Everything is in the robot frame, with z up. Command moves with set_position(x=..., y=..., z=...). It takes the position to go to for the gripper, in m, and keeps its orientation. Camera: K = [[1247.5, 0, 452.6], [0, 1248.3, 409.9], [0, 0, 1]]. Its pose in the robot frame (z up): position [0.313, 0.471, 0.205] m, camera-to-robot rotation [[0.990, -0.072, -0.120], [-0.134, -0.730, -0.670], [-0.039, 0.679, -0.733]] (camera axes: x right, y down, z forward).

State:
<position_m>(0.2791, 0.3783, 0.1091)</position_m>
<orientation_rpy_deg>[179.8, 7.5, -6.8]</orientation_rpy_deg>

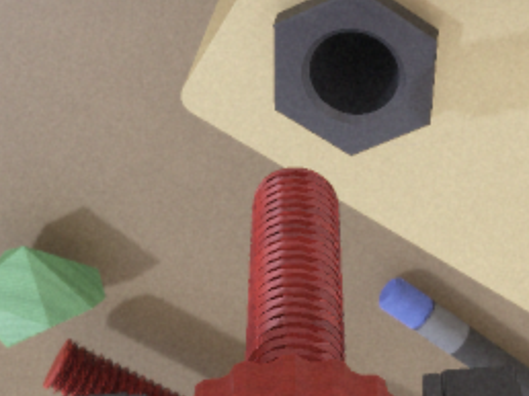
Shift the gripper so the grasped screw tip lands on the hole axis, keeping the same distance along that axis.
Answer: set_position(x=0.2868, y=0.3861, z=0.1091)

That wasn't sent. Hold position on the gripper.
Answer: set_position(x=0.2791, y=0.3783, z=0.1091)
